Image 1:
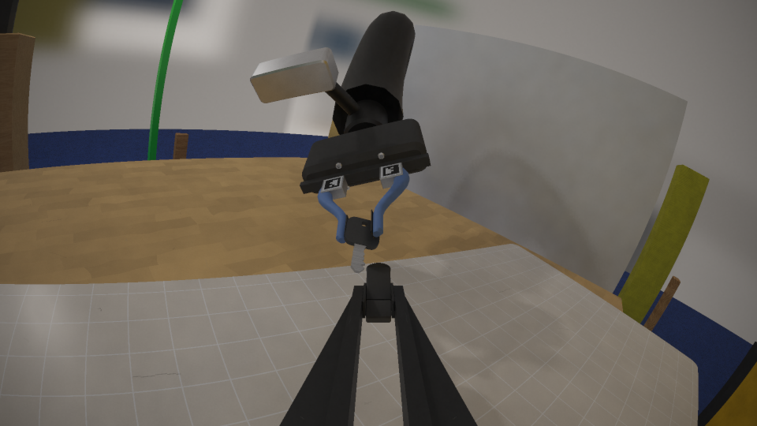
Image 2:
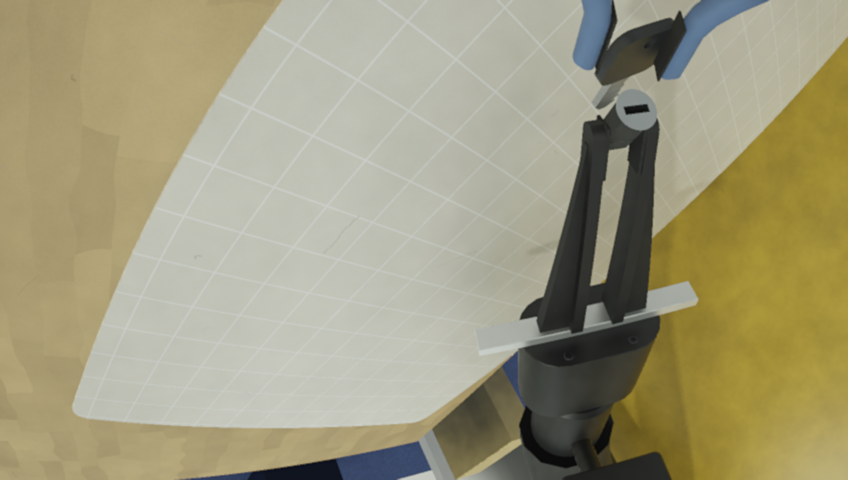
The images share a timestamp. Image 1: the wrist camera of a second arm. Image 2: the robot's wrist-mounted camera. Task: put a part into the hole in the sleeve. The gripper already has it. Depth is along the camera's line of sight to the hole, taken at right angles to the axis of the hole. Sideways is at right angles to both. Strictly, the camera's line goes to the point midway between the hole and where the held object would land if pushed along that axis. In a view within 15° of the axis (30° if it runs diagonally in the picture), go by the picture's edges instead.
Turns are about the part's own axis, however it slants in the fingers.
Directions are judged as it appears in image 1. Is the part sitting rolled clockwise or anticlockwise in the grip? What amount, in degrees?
clockwise, 30 degrees
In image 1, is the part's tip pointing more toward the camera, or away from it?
toward
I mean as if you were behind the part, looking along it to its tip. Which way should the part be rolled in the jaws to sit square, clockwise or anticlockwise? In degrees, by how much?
clockwise, 30 degrees
